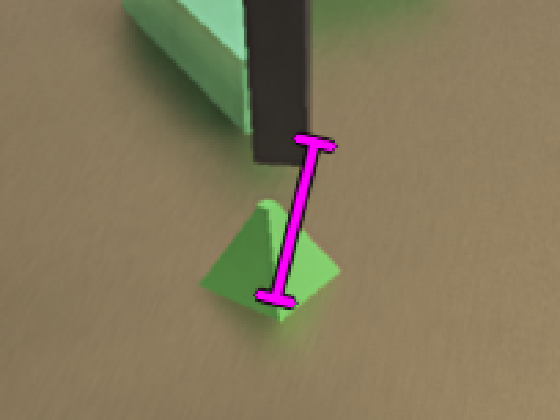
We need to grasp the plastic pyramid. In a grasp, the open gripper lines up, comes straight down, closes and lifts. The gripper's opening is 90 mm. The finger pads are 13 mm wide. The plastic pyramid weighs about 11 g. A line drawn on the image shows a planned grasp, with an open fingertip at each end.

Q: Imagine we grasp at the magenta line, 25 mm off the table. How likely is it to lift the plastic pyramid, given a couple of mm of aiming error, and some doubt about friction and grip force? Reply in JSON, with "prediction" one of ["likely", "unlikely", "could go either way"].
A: {"prediction": "unlikely"}
